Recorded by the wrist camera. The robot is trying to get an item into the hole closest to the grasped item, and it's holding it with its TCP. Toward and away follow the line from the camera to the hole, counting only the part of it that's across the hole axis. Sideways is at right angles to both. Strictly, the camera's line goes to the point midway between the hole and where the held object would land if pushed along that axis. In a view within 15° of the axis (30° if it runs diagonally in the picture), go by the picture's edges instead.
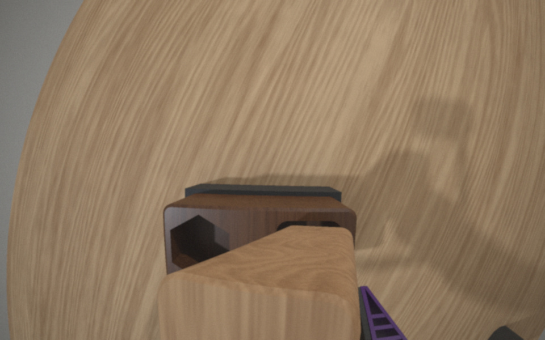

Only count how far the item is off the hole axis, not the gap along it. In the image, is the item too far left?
No
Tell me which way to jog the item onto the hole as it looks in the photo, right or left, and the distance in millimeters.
Left, 2.3 millimeters
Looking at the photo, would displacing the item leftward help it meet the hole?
Yes
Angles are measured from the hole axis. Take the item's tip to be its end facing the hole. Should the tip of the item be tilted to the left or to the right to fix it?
The tip should be tilted to the left.
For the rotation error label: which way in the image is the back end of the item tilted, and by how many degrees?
Left, 11°
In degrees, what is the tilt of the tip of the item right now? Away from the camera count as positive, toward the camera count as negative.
+13°
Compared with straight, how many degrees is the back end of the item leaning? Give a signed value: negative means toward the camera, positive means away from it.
-13°
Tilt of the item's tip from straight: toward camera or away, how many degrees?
Away, 13°
